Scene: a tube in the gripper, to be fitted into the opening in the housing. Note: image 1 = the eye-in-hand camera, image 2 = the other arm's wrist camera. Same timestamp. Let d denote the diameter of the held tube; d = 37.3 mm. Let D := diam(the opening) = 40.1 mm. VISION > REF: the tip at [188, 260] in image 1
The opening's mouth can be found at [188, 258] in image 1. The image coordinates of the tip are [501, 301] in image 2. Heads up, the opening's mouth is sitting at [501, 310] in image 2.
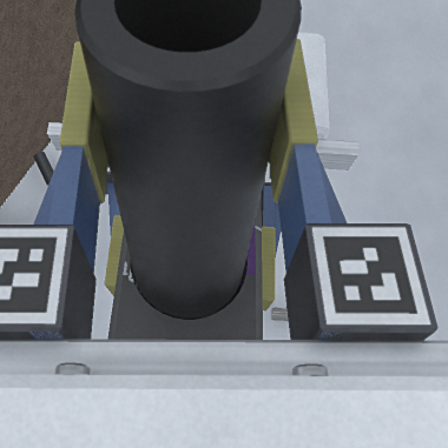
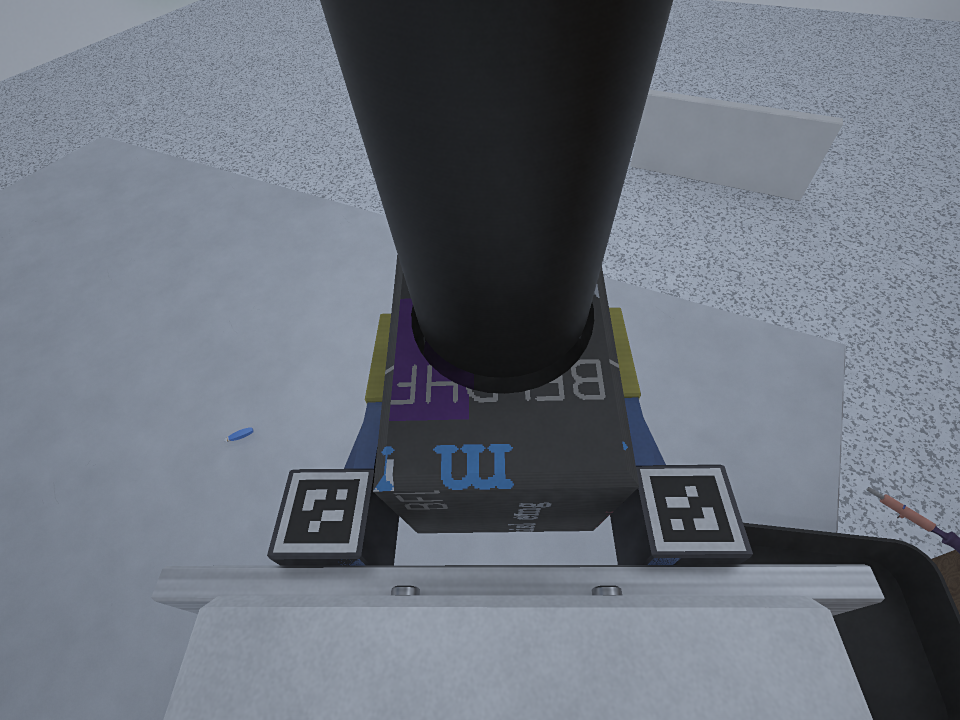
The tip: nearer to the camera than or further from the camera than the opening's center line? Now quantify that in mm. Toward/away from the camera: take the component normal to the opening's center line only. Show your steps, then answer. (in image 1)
Image 1: tip at [188, 260], opening at [188, 258]
Image 2: tip at [501, 301], opening at [501, 310]
Let g be the gap along the axis, d the offset away from image 1's camera, and s the offset to the right in image 1
s ≈ -0.2 mm
In image 1 it looks -0.6 mm out along the axis: 0.35 g + 0.94 d = -0.6
In image 2 it looks 2.1 mm out along the axis: 0.57 g - 0.82 d - 0.08 s = 2.1
Solving: g = 1.8 mm, d = -1.3 mm
Final answer: Nearer, 1.3 mm
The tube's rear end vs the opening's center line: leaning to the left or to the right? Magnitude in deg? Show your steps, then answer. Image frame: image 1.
Tip at [188, 260]
50 mm back along its center line: [187, 192]
If it were straight, that would be at [187, 193]
The difference has a component of 0.9 px to the right
At about 3.77 px/mm, that's 0.9 / 3.77 = 0.2 mm
Its rear end leans asin(0.2 / 50) = 0° that way
Final answer: 0 deg
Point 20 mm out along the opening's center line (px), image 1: [188, 235]
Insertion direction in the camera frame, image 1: [0.03, 0.60, 0.80]
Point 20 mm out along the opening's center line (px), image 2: [501, 247]
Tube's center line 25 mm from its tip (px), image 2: [500, 215]
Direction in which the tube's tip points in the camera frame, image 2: [0.05, 0.48, 0.88]
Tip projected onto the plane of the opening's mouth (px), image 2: [501, 305]
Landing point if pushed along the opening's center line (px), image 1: [188, 262]
